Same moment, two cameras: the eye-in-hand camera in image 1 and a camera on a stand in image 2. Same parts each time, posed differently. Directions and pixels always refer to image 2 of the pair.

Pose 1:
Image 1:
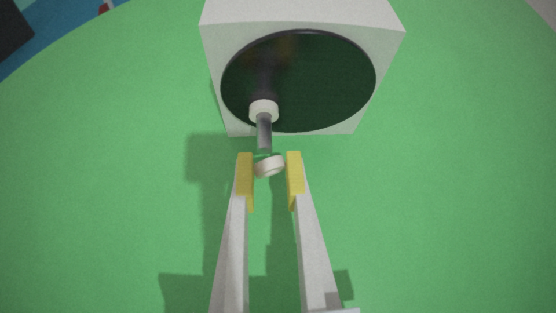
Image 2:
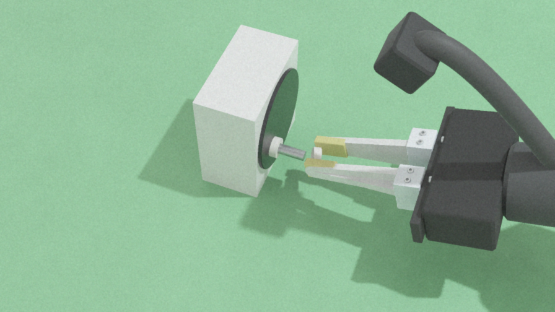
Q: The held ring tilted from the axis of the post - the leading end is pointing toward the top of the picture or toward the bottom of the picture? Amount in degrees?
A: Down, 10°

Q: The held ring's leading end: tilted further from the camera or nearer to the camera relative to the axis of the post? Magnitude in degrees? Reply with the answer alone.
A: Nearer, 18°
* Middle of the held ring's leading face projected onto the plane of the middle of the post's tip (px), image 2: (305, 154)
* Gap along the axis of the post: 0.005 m

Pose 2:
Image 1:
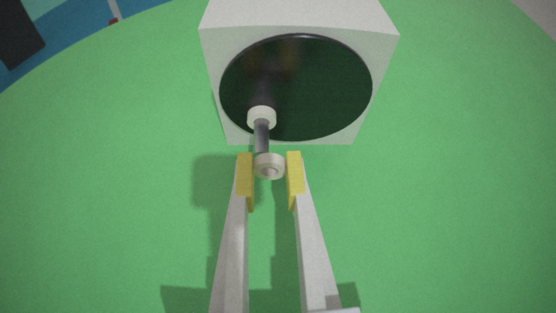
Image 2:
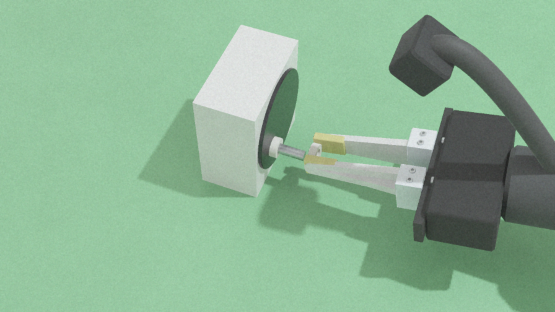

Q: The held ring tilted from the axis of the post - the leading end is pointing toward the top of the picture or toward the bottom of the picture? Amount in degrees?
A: Down, 2°

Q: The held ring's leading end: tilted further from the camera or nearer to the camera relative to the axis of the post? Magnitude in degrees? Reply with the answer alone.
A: Further, 6°
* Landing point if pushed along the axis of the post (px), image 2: (306, 151)
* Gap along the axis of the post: 0.003 m

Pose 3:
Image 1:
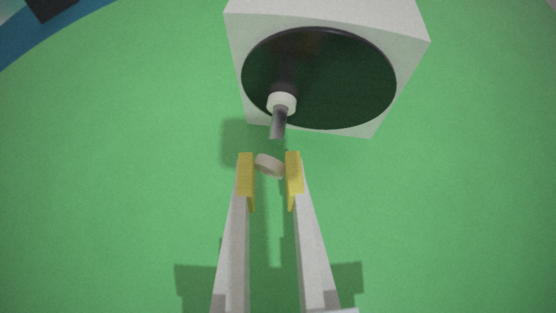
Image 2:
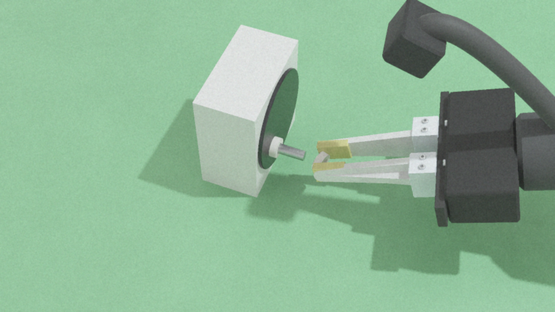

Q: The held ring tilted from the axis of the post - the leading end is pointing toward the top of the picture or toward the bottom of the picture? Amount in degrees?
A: Up, 15°

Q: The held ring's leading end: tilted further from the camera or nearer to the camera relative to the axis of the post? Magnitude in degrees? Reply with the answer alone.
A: Further, 8°
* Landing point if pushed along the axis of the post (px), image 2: (304, 156)
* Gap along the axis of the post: 0.010 m

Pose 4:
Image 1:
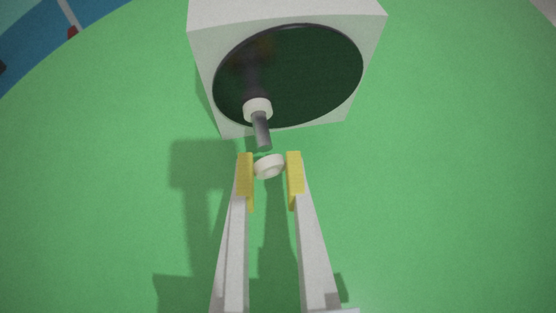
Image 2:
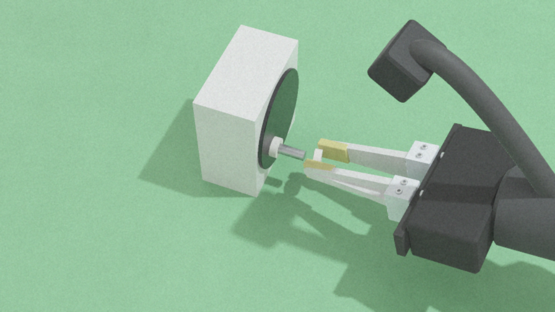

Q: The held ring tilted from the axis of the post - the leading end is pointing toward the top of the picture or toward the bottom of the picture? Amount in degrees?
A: Down, 7°

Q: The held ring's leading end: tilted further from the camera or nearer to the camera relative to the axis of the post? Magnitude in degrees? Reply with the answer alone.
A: Nearer, 6°
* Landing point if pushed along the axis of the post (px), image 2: (304, 155)
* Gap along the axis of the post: 0.007 m

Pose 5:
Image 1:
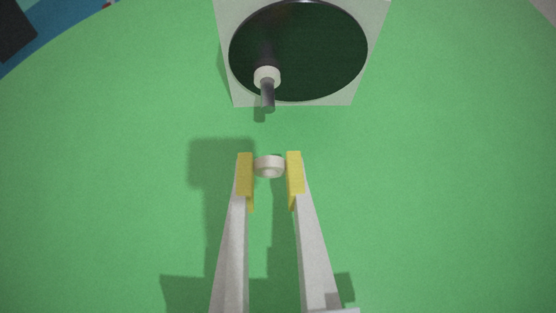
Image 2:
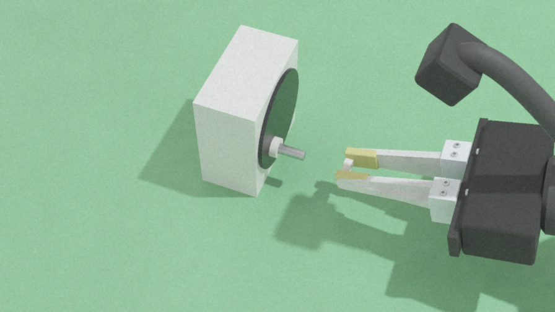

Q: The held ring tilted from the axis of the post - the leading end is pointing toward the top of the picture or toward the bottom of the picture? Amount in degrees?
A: 0°

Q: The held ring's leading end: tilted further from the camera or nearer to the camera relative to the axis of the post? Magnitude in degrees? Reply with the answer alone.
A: 0°
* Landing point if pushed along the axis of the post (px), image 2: (304, 156)
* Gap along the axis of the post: 0.028 m

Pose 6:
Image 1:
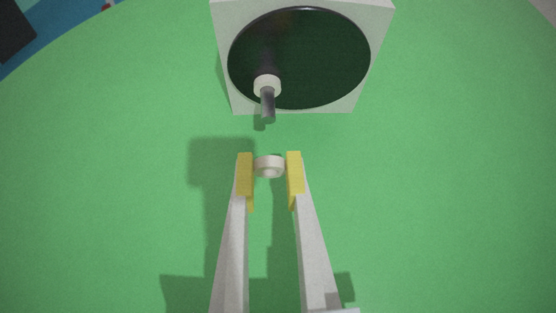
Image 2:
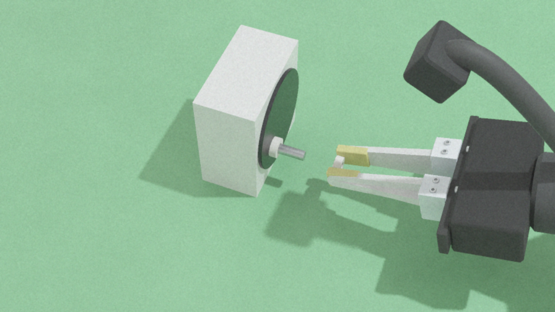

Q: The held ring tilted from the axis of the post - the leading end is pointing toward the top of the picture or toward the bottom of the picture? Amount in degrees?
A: 0°

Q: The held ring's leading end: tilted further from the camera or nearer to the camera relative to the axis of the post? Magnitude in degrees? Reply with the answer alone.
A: 0°
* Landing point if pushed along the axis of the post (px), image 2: (304, 156)
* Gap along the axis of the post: 0.022 m
